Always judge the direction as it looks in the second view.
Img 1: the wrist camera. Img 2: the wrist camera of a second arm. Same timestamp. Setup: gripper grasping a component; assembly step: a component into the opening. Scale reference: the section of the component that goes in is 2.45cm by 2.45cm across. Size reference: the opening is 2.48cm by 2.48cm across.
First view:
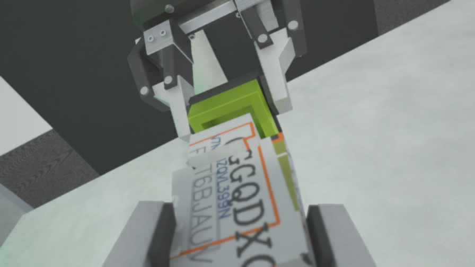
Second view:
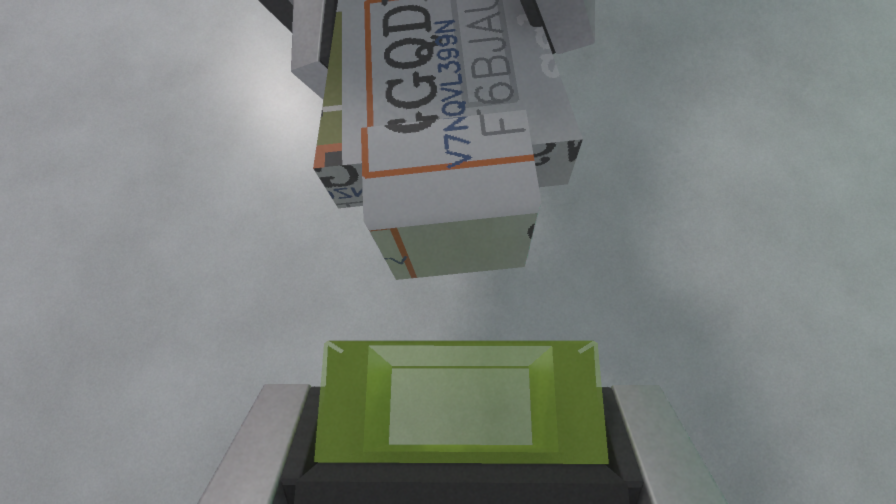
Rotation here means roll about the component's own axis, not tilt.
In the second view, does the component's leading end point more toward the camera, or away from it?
toward
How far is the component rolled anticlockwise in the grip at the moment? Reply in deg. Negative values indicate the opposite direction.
-22
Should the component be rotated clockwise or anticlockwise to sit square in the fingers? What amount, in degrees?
anticlockwise, 22°
